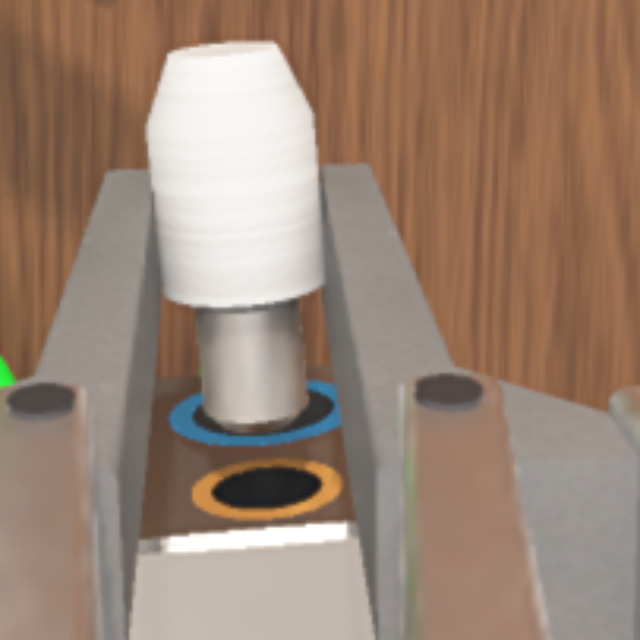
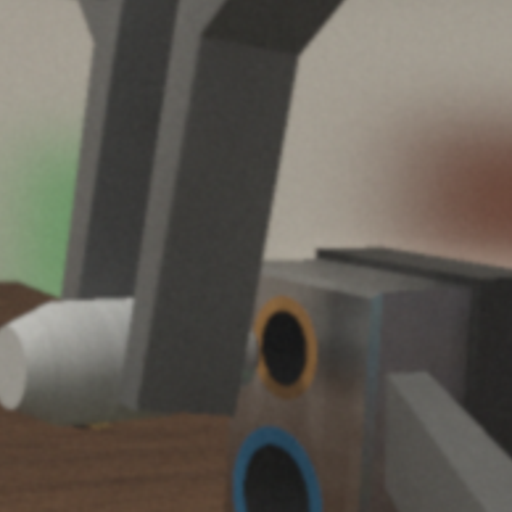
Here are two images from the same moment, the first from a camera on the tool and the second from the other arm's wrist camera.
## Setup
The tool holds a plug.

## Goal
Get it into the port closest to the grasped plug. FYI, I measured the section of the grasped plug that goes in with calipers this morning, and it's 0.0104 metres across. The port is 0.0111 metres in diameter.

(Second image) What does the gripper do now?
It's lined up and straight, so guide it straight in.
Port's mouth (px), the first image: x=266, y=487
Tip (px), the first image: x=257, y=419
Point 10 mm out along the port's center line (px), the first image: x=257, y=391
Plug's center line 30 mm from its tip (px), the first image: x=229, y=123
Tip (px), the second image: x=244, y=351
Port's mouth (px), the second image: x=283, y=348
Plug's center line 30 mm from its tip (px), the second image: x=58, y=364
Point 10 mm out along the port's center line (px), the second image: x=226, y=351
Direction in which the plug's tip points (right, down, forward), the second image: [0.88, -0.02, 0.47]
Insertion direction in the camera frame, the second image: [0.88, -0.02, 0.47]
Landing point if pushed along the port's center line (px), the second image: x=285, y=348
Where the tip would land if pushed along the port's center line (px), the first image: x=264, y=487
